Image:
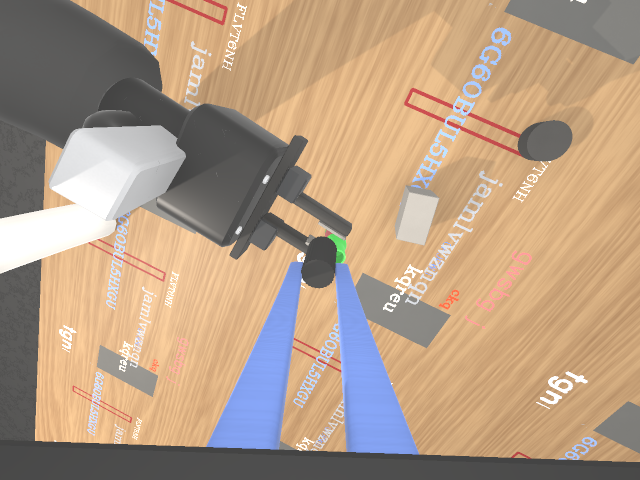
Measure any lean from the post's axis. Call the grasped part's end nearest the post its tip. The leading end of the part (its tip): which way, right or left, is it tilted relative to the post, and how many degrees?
Right, 5°
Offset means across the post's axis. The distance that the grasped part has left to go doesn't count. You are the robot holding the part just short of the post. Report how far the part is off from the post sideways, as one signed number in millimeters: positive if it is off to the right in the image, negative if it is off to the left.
-8 mm
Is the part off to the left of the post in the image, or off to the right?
It's off to the left.
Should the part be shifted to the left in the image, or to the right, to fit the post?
It should be shifted to the right.
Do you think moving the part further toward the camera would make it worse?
Yes
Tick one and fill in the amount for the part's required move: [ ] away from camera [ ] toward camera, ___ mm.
Away from camera, 9 mm
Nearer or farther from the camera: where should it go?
farther
